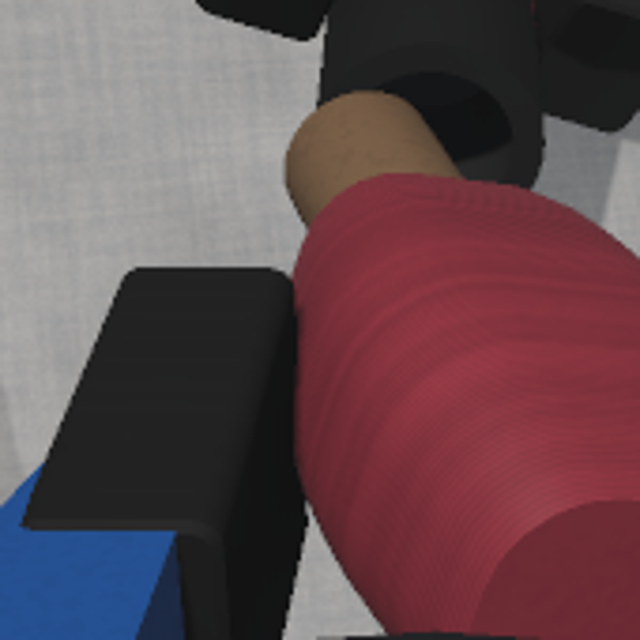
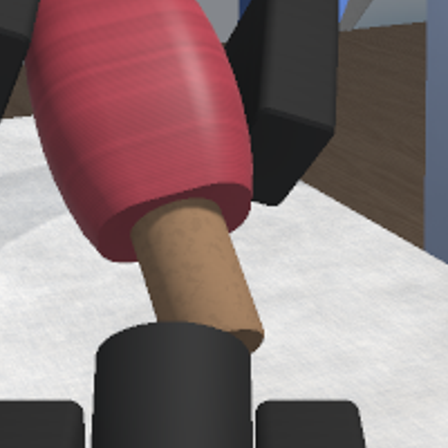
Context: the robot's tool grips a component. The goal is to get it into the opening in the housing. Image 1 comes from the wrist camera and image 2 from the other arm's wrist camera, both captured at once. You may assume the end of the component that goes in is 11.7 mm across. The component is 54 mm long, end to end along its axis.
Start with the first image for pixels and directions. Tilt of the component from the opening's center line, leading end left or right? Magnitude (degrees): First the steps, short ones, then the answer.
Leading end at (356, 156)
50 mm back along its center line: (604, 571)
If it were straight, that would be at (320, 620)
The difference has a component of 282.8 px right
At about 17.93 px/mm, that's 282.8 / 17.93 = 15.8 mm
Its back end leans asin(15.8 / 50) = 18° that way, so its leading end points left
So: Left, 18°
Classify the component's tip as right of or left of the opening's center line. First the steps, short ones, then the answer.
Leading end at (356, 156), opening at (429, 145)
Gap along the axis ≈ 1.9 mm
Pushed straight in, it lands at (357, 144)
Its miss has a component of 72.4 px left
Scale that way ≈ 13.01 px/mm
Offset = 72.4 / 13.01 = 5.6 mm
So: Left
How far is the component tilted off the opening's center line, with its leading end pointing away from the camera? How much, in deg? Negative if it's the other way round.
2
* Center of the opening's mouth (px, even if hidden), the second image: (173, 360)
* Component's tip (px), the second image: (219, 352)
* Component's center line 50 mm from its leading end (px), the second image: (107, 23)
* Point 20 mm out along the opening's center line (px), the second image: (175, 217)
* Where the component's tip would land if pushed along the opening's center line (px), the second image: (219, 366)
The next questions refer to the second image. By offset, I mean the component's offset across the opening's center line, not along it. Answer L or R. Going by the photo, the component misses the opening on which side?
R
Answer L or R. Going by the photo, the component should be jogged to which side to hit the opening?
L
